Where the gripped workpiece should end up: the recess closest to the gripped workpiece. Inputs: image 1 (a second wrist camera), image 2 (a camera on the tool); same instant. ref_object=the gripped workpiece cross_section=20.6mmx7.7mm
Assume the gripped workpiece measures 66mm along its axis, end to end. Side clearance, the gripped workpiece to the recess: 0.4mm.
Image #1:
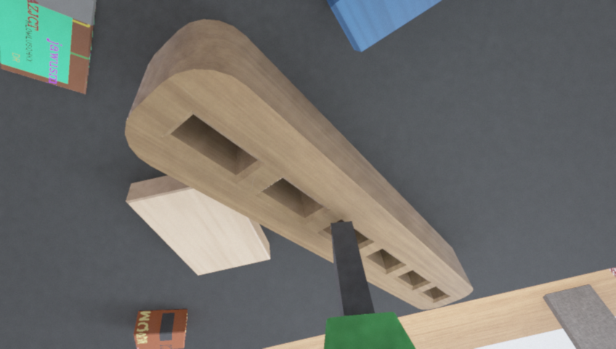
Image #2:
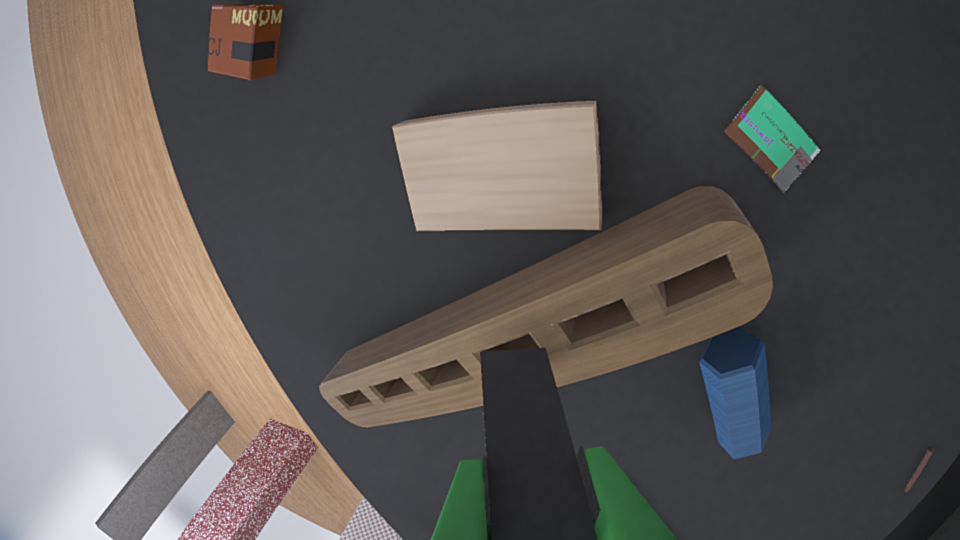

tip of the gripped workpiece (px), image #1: (342, 244)
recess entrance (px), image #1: (347, 237)
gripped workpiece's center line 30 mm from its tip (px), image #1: (355, 312)
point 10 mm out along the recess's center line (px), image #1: (353, 261)
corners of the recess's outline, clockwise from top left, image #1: (322, 232), (341, 222), (370, 242), (352, 251)
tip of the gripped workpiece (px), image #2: (512, 359)
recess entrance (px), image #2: (508, 355)
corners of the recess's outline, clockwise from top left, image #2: (476, 354), (528, 336), (542, 355), (491, 371)
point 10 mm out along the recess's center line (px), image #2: (500, 376)
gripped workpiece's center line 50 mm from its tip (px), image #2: (535, 496)
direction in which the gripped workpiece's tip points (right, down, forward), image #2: [-0.04, -0.44, 0.90]
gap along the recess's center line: 4 mm
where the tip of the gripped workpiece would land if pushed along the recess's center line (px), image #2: (516, 350)
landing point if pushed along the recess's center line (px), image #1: (340, 235)
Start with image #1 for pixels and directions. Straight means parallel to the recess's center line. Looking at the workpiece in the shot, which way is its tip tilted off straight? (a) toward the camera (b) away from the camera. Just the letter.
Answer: b
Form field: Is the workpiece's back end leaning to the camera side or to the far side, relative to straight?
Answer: The back end leans 21° to the camera side.
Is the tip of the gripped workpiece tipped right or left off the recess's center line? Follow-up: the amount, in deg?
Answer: right, 2°
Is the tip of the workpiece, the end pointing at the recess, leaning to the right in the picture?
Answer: Yes
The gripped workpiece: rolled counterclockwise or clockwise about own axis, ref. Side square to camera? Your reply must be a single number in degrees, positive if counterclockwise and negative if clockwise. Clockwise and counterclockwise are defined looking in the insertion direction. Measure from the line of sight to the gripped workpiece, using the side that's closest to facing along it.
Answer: -6
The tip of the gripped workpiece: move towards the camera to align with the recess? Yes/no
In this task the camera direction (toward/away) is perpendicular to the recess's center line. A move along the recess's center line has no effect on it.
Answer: no
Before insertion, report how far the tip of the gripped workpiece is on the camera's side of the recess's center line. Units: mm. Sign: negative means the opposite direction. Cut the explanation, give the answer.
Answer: +3
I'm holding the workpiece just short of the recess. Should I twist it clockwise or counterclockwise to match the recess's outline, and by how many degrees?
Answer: Counterclockwise, 34 degrees.
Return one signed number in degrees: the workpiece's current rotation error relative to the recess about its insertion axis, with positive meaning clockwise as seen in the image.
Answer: 34
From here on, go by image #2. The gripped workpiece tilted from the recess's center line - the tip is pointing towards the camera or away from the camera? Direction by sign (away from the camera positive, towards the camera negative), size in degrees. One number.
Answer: +11
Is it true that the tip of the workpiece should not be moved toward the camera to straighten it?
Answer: No
